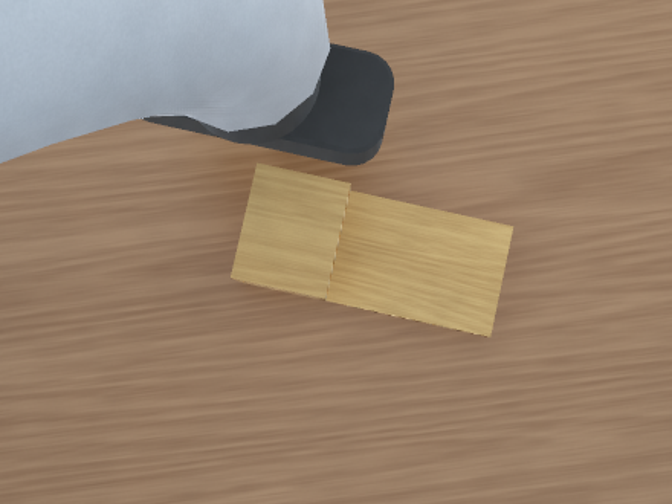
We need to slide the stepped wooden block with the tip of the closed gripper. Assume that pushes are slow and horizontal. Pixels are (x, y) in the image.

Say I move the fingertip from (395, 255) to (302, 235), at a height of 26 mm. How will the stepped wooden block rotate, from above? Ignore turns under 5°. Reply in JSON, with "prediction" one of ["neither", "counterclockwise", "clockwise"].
{"prediction": "neither"}

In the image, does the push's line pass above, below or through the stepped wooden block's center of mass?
Through it

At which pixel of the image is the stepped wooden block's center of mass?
(344, 246)
